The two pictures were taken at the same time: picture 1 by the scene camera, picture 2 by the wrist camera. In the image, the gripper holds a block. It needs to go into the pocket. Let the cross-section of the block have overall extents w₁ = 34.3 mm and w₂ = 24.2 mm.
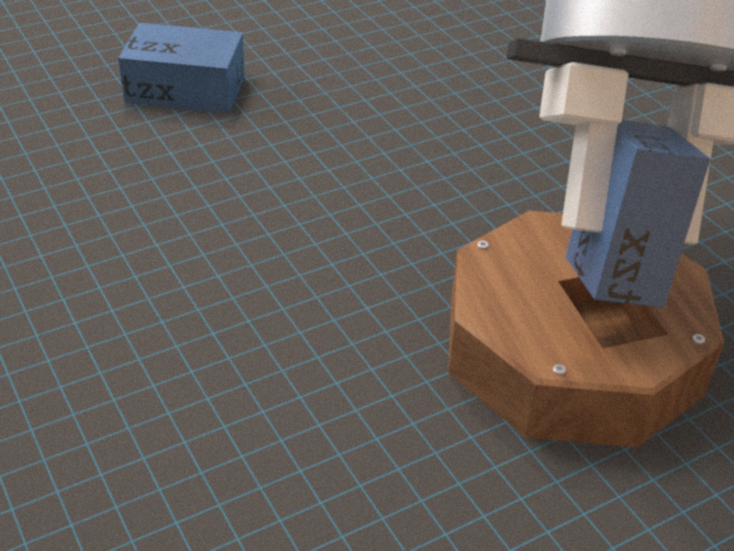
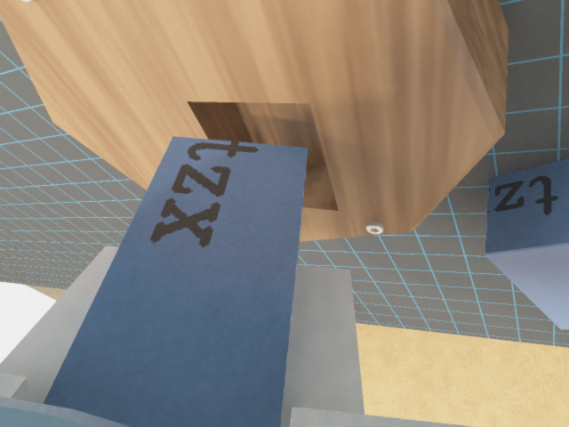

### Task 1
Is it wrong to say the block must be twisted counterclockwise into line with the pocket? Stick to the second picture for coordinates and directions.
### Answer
No
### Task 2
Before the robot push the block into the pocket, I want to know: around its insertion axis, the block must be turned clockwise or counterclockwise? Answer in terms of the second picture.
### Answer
Counterclockwise
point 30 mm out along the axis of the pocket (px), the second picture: (225, 291)
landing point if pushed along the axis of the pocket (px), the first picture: (605, 309)
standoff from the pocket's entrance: 12.6 mm
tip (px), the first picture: (612, 282)
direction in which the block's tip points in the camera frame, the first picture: [-0.17, 0.90, 0.39]
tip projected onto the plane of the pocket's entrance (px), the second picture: (260, 162)
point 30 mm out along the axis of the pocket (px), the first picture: (628, 240)
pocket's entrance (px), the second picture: (270, 161)
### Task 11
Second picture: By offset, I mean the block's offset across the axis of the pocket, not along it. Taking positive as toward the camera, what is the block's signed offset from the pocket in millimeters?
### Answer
-1.4 mm
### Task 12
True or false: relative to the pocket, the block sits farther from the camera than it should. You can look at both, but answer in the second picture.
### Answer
True
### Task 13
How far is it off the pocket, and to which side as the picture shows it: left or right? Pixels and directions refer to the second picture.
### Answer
2.0 mm to the left
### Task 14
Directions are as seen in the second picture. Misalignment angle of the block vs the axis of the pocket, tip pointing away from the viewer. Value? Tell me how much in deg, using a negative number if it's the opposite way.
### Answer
19
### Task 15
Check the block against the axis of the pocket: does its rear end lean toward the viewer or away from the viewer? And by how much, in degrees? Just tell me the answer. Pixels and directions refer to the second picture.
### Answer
toward, 19 degrees
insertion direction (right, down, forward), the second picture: [0.26, -0.84, 0.47]
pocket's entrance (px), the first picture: (611, 307)
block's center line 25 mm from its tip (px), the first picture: (632, 213)
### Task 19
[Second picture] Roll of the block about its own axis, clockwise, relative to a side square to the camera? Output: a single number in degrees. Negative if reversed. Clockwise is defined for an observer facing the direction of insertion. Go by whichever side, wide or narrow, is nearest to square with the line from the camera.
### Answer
-11
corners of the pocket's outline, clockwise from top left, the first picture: (557, 281), (620, 268), (668, 334), (602, 348)
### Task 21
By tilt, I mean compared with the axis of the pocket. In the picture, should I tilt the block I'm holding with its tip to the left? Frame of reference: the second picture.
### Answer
No
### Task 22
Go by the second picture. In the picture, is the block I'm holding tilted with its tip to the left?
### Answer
Yes
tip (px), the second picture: (243, 210)
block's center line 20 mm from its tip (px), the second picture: (224, 290)
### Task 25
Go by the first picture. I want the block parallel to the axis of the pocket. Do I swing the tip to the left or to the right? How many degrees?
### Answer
right, 2 degrees
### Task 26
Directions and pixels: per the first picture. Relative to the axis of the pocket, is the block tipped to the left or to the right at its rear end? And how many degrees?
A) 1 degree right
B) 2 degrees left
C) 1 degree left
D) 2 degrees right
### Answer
D
